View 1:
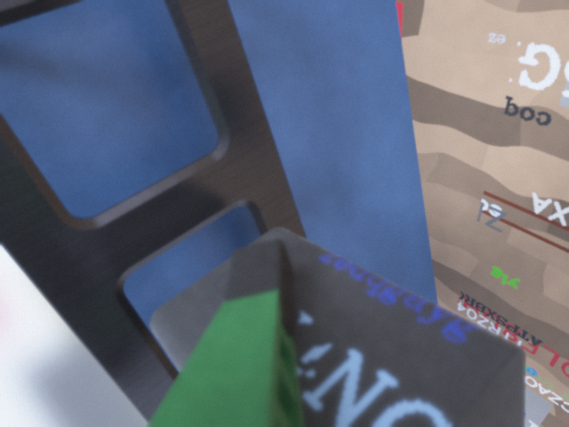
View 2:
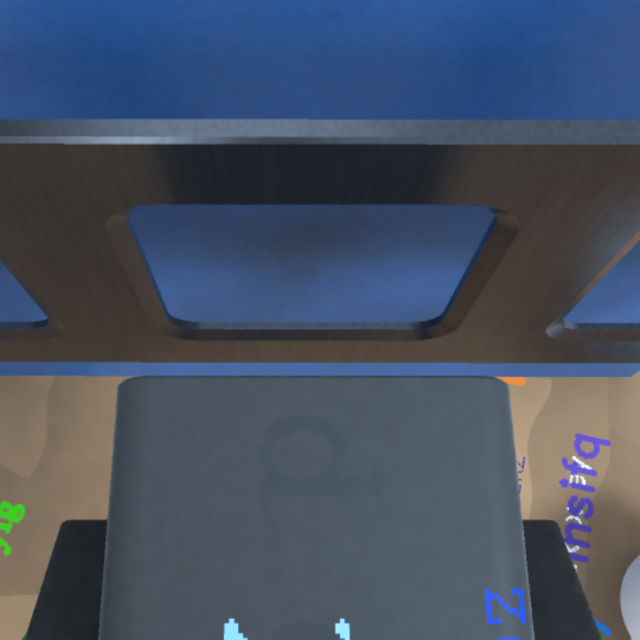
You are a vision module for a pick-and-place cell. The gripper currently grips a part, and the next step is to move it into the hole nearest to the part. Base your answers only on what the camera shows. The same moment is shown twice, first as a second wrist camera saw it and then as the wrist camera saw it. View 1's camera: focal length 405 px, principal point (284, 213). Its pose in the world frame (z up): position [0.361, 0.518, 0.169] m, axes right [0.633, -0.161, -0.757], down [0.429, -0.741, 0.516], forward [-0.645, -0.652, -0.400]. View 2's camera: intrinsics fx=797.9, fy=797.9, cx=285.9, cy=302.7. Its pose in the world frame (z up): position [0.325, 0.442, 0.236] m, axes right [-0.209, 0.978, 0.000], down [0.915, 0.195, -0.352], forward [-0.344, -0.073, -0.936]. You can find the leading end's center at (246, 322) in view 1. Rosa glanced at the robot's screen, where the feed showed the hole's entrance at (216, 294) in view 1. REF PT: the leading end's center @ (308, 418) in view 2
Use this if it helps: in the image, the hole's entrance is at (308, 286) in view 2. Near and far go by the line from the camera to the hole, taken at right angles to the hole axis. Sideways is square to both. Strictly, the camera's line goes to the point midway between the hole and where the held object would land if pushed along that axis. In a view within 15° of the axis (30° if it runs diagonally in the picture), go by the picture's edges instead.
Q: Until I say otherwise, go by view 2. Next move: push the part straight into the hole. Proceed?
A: Yes. It's lined up and straight, so push it straight in.
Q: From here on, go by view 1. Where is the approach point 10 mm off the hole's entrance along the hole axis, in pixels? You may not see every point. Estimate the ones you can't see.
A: (235, 311)
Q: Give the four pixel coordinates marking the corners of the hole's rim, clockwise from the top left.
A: (118, 284), (248, 201), (288, 301), (185, 383)
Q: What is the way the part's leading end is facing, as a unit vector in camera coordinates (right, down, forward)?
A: [-0.59, -0.26, 0.77]
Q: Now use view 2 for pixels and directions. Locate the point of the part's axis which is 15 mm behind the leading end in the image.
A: (310, 565)
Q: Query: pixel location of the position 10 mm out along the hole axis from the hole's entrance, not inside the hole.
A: (309, 371)
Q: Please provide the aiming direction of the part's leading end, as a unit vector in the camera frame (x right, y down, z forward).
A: [0.00, -0.94, 0.35]
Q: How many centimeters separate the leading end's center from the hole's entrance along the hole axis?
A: 1.5 cm
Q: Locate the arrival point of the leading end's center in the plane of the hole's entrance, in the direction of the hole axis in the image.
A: (307, 286)
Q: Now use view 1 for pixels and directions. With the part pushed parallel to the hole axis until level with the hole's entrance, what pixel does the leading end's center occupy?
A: (216, 294)
